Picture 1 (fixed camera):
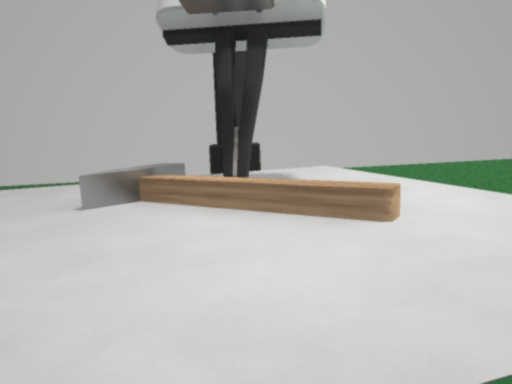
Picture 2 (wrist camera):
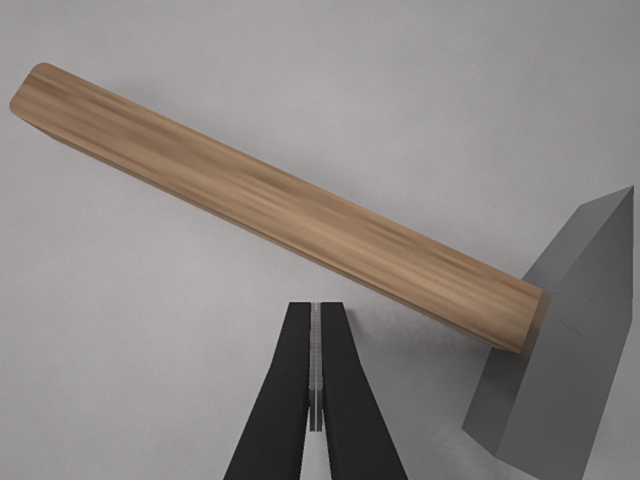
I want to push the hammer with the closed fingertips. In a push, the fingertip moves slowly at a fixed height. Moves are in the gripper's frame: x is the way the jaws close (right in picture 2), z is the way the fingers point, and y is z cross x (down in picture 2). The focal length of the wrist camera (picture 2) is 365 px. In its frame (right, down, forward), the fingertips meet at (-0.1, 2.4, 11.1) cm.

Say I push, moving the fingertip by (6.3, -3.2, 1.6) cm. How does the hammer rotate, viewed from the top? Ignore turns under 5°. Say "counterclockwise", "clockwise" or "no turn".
clockwise

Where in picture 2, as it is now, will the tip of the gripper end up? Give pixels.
(509, 206)

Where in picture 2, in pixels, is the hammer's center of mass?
(516, 327)
